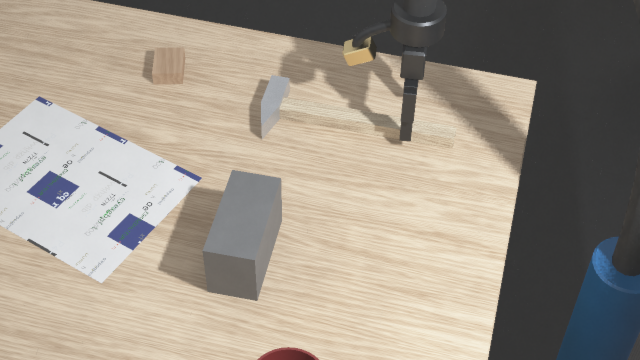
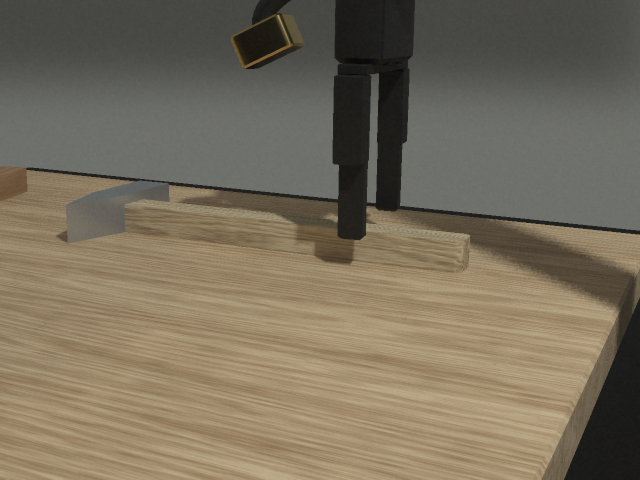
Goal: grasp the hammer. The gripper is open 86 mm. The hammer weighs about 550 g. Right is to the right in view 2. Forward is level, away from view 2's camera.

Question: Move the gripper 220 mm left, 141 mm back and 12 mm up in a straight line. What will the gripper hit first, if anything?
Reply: The plastic block
